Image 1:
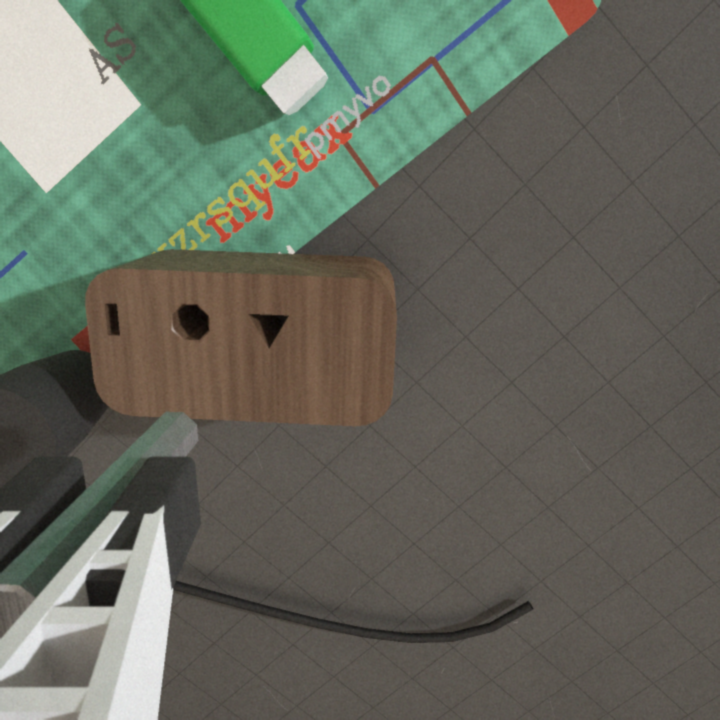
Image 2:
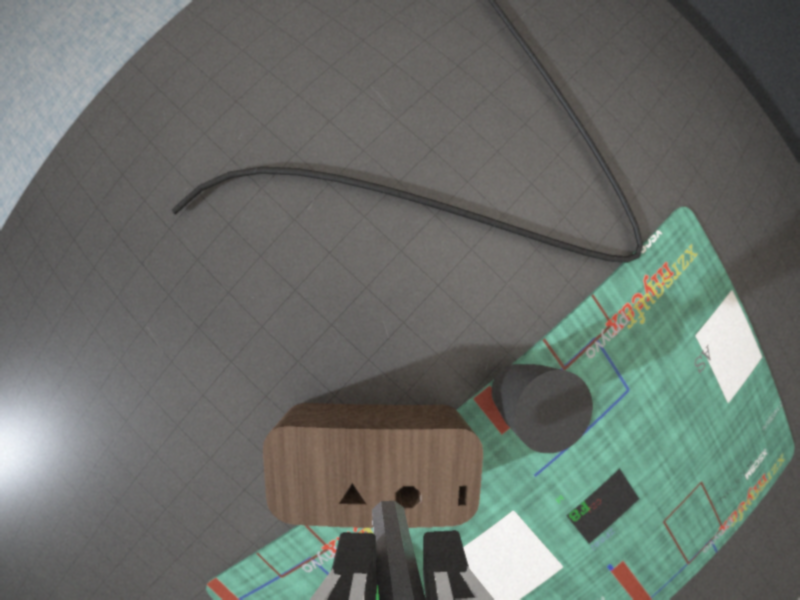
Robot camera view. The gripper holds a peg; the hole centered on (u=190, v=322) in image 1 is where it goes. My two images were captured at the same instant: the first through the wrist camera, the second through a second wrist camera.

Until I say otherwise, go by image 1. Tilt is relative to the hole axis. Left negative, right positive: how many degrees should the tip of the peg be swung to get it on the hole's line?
-2°

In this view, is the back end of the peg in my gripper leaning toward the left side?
Yes

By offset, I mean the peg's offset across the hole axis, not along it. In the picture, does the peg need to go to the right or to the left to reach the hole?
It needs to go to the left.

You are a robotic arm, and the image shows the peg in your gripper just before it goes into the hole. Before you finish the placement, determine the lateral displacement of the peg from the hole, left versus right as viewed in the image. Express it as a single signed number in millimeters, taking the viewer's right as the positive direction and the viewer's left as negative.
+8.0 mm

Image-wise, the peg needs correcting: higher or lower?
Higher

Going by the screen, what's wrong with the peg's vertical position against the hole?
It's low
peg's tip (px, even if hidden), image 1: (177, 430)
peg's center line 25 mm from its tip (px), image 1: (119, 494)
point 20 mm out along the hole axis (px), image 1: (162, 345)
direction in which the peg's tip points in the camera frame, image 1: [0.08, -0.30, 0.95]
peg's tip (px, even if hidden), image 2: (388, 513)
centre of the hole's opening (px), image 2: (408, 497)
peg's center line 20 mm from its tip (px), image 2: (393, 552)
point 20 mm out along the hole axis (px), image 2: (412, 523)
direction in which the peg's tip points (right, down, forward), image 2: [-0.09, 0.01, 1.00]
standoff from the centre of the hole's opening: 36.8 mm
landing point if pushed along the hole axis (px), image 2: (385, 466)
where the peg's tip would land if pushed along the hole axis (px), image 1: (224, 371)

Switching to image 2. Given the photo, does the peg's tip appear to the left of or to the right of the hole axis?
left
